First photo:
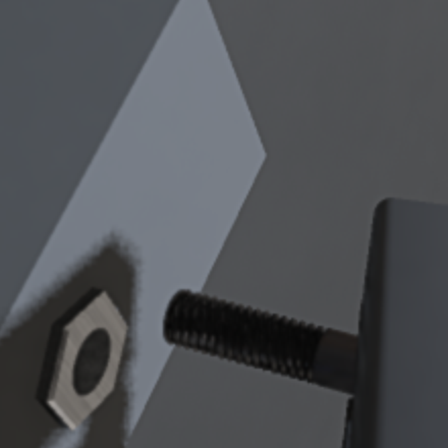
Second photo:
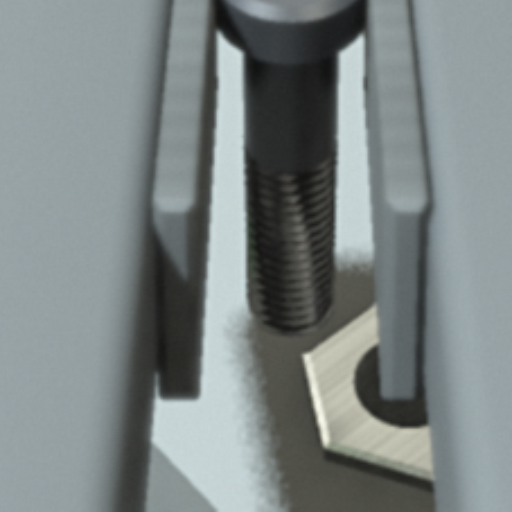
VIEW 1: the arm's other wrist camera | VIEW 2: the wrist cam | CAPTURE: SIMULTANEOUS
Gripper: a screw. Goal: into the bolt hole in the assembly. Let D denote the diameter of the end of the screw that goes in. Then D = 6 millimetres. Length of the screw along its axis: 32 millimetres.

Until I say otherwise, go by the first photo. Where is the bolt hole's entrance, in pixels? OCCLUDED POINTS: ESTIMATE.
[91, 361]
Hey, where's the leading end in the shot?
[174, 315]
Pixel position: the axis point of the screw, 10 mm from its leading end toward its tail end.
[265, 340]
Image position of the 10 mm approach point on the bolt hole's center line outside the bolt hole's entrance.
[175, 388]
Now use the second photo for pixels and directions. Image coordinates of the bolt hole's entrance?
[407, 381]
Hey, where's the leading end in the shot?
[290, 303]
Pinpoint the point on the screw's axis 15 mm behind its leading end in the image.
[290, 151]
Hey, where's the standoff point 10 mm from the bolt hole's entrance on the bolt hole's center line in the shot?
[413, 296]
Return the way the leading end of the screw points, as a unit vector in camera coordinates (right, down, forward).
[0.00, 0.74, 0.67]
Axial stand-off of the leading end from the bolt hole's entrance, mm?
9.3 mm
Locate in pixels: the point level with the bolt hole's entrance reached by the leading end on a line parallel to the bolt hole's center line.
[290, 382]
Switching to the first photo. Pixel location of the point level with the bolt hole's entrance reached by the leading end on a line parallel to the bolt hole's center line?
[95, 292]
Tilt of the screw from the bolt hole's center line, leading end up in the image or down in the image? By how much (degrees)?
1.2° down
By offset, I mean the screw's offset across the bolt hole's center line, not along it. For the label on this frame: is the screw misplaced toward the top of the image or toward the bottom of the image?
Top
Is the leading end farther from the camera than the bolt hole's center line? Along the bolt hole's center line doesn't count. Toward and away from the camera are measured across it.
No
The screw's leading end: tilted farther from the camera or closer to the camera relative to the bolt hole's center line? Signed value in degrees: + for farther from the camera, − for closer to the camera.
-2.2
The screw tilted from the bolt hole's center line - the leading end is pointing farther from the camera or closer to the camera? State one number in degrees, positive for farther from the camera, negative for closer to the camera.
-2.2
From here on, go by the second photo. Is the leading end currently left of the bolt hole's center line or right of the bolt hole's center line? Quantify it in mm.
8.1 mm left
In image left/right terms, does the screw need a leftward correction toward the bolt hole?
No
